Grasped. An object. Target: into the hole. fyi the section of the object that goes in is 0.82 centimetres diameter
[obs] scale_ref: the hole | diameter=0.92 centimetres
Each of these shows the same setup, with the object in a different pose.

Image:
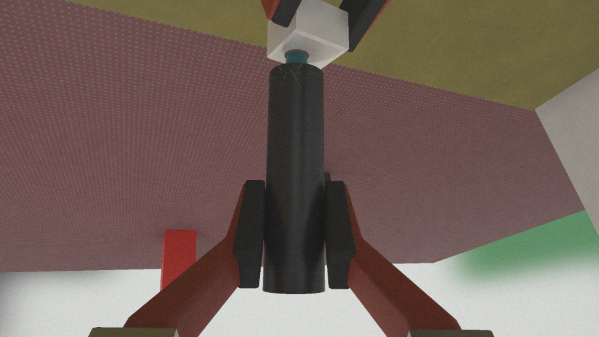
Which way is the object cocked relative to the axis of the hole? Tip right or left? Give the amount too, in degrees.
0°

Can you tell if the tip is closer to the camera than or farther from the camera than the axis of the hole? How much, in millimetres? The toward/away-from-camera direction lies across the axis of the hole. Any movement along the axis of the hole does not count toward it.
Farther, 0.2 mm

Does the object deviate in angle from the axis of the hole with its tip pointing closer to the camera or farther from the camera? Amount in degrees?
0°
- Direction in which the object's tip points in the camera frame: [0.01, -0.98, 0.22]

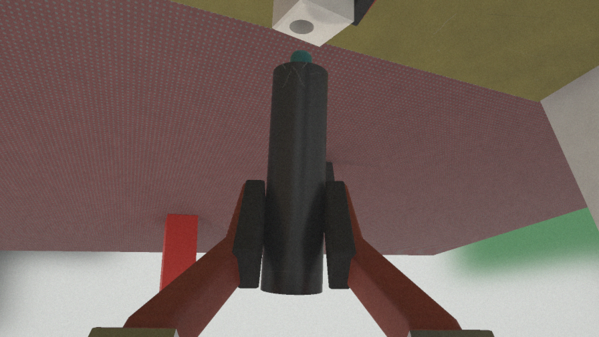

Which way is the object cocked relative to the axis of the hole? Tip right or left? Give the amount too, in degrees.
0°

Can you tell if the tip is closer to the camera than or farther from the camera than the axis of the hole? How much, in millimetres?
Closer, 0.2 mm

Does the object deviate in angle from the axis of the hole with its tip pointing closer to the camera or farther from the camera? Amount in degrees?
0°
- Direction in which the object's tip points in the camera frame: [0.04, -0.98, 0.19]
